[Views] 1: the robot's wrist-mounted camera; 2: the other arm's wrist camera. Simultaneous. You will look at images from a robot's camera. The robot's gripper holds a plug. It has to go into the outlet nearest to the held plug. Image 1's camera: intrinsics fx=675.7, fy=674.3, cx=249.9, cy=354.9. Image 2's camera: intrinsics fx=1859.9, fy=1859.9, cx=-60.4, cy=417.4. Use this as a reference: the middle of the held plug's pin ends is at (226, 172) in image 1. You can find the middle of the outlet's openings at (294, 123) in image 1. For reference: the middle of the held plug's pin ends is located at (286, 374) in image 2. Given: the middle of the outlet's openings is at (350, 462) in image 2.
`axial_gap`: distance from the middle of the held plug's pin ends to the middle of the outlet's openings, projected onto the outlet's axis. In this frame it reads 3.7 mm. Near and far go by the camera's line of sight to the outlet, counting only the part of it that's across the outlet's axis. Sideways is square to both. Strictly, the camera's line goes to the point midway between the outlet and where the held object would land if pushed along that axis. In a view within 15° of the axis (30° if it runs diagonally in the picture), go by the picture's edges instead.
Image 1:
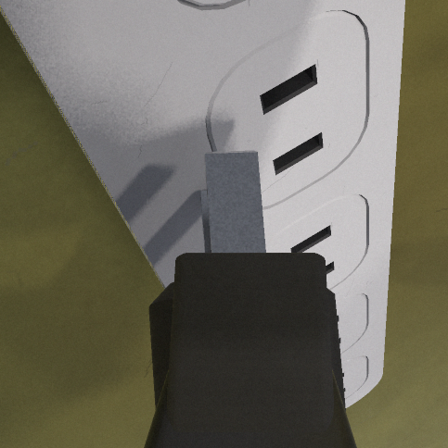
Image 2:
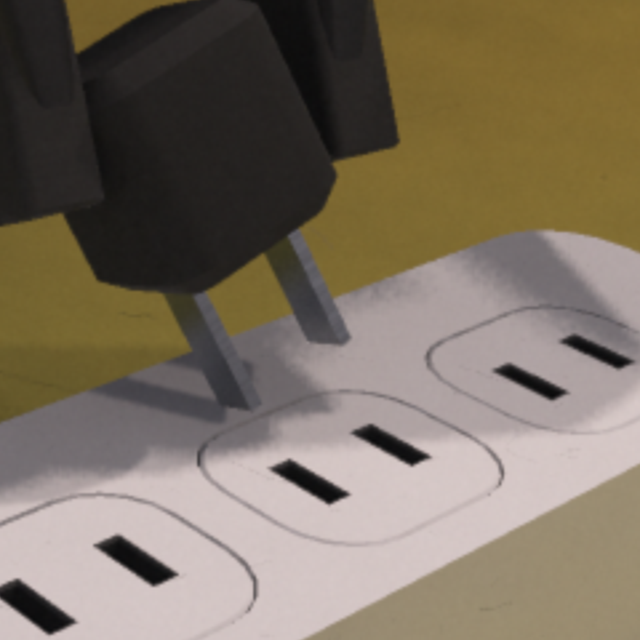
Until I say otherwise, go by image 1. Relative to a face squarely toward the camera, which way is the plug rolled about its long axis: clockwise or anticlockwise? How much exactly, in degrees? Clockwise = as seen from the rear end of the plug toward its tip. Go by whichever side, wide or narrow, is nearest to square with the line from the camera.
clockwise, 6.1 degrees
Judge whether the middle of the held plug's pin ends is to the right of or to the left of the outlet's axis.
left
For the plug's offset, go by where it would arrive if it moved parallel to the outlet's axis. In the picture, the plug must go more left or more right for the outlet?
More right
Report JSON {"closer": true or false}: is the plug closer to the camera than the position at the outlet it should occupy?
{"closer": true}
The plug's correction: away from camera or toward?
Away from the camera.
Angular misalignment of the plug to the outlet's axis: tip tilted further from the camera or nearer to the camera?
nearer
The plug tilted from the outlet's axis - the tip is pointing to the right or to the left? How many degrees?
right, 30.9 degrees
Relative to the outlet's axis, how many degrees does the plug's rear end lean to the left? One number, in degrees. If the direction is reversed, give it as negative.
+30.9
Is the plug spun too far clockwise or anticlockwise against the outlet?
clockwise
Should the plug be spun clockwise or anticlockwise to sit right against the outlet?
anticlockwise
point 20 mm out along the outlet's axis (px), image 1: (377, 225)
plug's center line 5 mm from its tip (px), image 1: (229, 209)
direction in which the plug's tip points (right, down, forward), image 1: [-0.08, -0.99, 0.10]
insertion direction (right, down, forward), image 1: [-0.49, -0.77, 0.40]
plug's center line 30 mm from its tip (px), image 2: (164, 127)
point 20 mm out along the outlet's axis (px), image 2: (383, 286)
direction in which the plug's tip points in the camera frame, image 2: [0.47, 0.83, 0.29]
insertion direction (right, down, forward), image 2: [-0.05, 0.86, 0.50]
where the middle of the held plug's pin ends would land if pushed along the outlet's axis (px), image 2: (282, 405)
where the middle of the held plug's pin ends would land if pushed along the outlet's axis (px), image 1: (212, 153)
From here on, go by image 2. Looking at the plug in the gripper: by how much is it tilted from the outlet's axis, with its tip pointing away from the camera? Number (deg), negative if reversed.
-2.1
